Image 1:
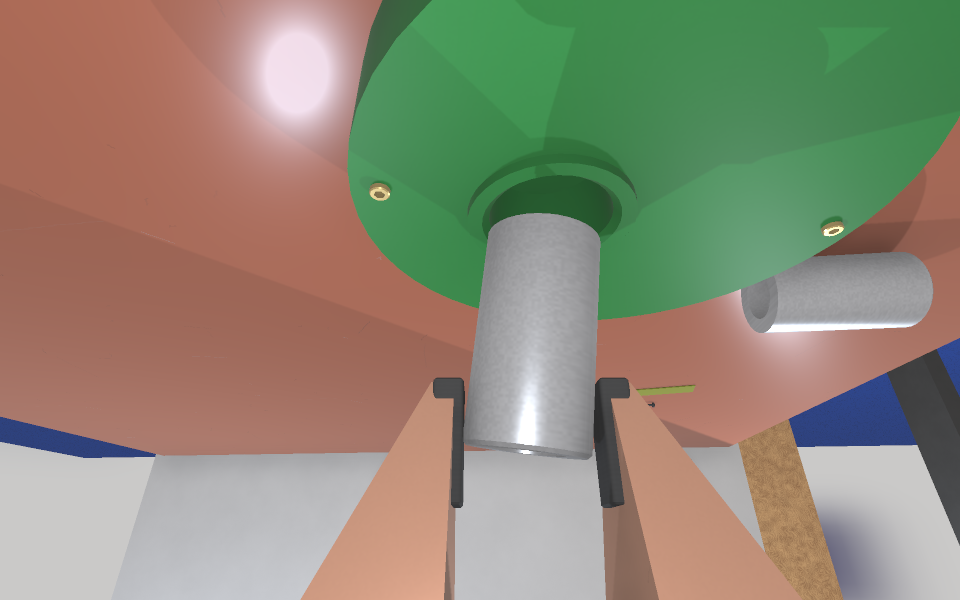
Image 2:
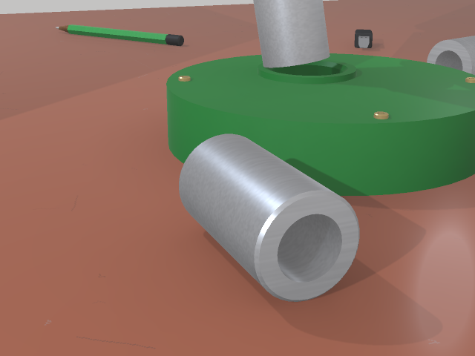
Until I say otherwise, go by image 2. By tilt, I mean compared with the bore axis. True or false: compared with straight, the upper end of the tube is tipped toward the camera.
False
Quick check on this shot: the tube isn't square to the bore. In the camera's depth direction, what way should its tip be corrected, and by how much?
Away from the camera, 3.3°
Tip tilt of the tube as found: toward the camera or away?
As found, the tip is tilted 3.3° toward the camera.
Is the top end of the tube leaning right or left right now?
Left
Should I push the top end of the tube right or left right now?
Right
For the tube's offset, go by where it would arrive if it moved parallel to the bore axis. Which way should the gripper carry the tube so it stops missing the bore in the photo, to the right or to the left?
It should carry it to the right.
